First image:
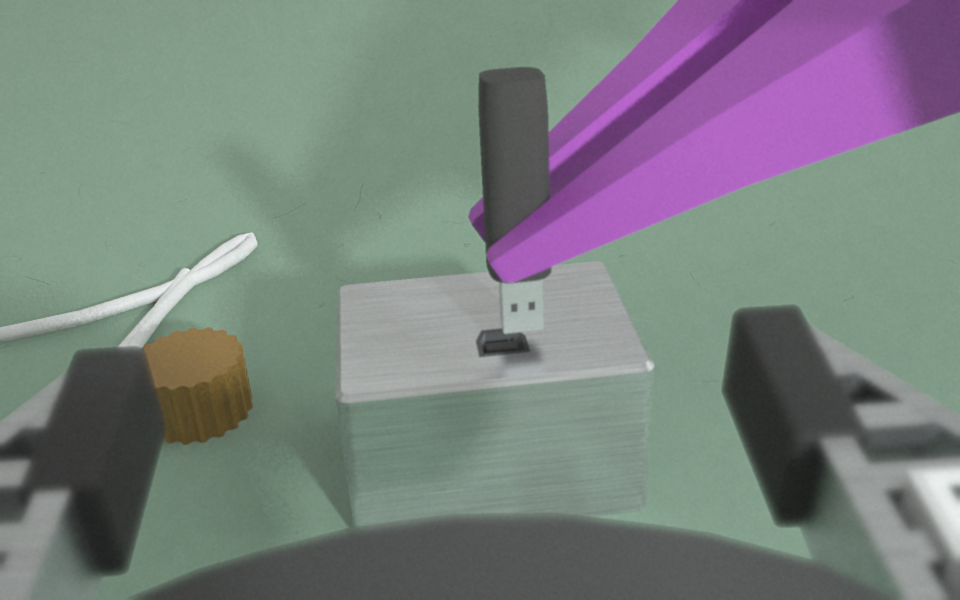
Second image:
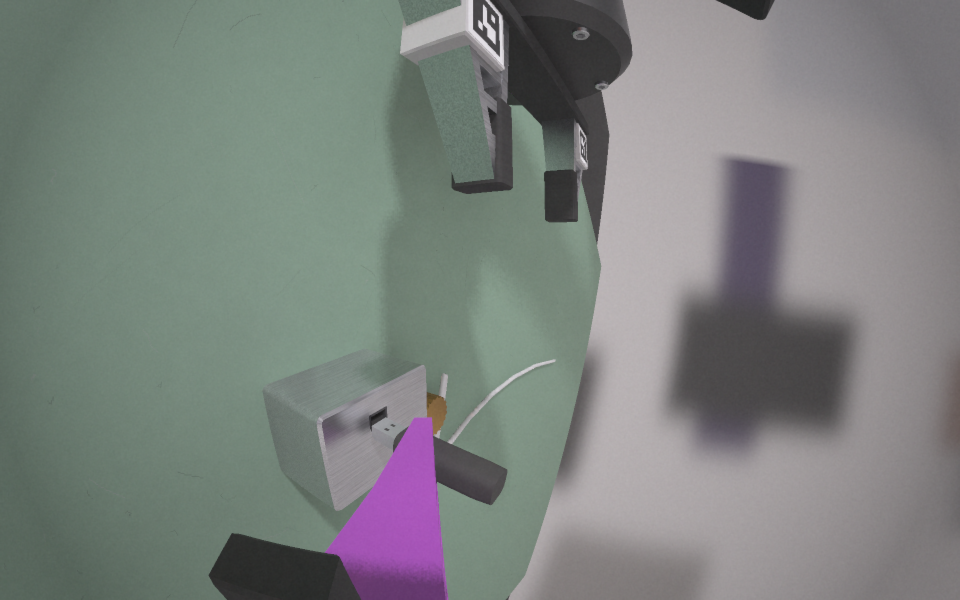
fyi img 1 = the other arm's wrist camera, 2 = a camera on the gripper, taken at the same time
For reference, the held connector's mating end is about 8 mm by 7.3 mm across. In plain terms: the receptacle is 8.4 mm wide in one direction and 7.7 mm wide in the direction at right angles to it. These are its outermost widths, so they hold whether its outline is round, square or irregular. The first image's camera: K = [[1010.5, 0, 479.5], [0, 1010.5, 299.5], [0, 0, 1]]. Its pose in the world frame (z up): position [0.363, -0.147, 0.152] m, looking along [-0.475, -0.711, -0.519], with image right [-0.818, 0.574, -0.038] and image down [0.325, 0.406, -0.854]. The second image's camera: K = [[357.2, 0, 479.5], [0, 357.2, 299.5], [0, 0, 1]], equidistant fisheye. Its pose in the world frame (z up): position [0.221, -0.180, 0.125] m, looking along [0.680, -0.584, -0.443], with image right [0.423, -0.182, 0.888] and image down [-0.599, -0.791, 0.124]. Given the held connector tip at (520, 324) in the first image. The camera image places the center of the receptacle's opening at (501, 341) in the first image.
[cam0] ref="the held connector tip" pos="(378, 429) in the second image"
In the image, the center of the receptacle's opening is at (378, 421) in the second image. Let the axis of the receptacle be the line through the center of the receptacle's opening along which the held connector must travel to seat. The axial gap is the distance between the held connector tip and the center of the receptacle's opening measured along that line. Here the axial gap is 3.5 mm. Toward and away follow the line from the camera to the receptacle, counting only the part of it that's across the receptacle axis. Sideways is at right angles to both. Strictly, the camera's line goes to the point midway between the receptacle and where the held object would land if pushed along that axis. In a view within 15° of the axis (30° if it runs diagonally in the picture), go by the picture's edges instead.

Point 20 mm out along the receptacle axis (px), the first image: (498, 255)
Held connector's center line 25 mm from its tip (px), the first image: (516, 208)
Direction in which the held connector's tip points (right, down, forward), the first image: [0.05, 0.90, 0.43]
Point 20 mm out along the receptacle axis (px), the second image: (419, 437)
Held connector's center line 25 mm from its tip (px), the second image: (432, 457)
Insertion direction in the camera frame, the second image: [-0.89, -0.12, 0.44]
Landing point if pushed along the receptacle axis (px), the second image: (371, 426)
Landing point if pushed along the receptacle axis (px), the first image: (521, 338)
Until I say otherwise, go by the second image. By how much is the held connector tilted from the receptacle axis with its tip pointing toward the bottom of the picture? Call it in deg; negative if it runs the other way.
-5
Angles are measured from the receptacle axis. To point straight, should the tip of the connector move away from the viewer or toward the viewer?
away
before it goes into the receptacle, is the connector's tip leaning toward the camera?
yes
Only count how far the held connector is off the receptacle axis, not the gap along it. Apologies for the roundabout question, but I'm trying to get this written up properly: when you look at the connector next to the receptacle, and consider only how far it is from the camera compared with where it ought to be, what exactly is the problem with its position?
It's too close to the camera
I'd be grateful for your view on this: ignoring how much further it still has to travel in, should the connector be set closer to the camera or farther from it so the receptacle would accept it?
farther
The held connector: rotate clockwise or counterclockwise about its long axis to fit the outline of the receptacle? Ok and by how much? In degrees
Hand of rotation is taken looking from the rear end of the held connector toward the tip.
1 degree clockwise
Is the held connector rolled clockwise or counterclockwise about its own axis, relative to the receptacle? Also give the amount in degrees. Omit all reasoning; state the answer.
1 degree counterclockwise
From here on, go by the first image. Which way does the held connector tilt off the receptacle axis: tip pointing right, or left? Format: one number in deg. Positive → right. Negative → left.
1
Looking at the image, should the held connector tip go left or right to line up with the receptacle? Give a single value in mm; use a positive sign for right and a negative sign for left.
-4.0
